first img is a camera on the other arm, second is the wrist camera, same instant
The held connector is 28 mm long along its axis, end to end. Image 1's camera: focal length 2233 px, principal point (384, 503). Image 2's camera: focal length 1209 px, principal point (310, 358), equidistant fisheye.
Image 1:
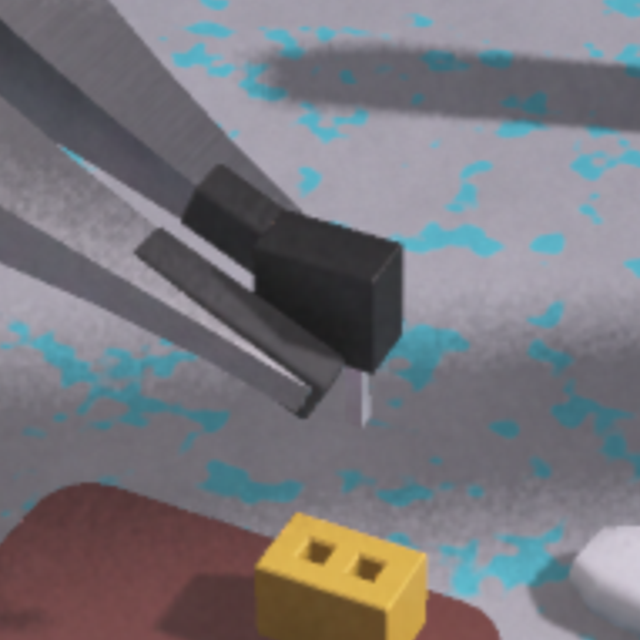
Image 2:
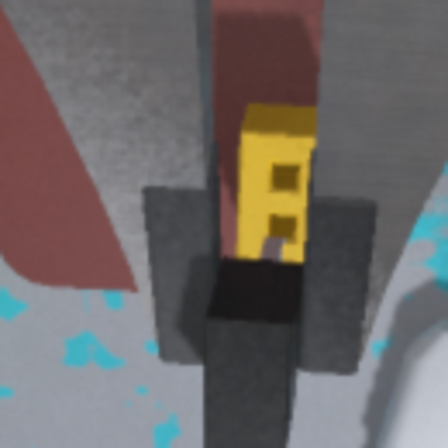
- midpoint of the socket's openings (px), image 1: (340, 558)
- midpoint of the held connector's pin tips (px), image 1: (331, 411)
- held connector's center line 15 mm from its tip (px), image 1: (329, 325)
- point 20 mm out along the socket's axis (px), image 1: (338, 452)
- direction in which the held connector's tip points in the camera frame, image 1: [0.00, 0.72, 0.70]
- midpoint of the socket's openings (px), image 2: (283, 203)
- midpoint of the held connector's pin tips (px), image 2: (272, 275)
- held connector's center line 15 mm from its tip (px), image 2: (259, 333)
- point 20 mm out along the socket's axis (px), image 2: (275, 259)
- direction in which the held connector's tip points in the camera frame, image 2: [0.07, -0.50, 0.86]
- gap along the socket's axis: 27.0 mm
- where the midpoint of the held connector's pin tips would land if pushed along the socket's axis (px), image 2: (283, 196)
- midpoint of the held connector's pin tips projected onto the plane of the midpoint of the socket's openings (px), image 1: (334, 556)
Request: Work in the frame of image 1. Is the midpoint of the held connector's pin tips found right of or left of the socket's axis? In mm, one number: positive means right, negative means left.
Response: -1.0
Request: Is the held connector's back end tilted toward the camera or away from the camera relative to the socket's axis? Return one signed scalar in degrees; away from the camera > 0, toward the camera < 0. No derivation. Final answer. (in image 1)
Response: -2
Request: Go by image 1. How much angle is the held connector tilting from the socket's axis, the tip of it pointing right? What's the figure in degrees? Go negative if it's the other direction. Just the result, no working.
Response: 0
